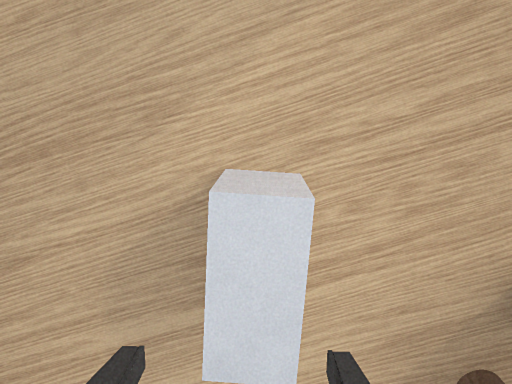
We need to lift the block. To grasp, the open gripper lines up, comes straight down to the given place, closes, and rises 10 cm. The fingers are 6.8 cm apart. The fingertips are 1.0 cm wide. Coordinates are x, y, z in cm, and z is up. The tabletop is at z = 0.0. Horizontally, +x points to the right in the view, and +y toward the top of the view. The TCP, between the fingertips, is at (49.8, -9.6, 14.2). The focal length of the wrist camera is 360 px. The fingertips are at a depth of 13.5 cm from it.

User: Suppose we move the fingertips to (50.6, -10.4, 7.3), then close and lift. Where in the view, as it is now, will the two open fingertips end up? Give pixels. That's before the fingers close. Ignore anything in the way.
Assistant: (199, 288) and (319, 291)

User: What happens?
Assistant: It's held firmly, and lifts cleanly.
